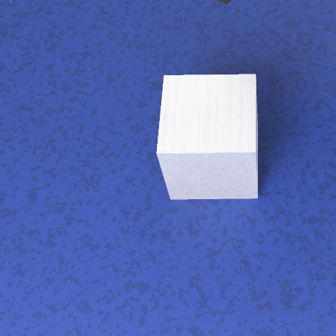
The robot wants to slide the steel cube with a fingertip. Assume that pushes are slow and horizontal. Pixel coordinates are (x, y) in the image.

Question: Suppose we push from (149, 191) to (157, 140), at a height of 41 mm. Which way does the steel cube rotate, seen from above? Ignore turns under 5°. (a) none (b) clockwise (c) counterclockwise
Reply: b
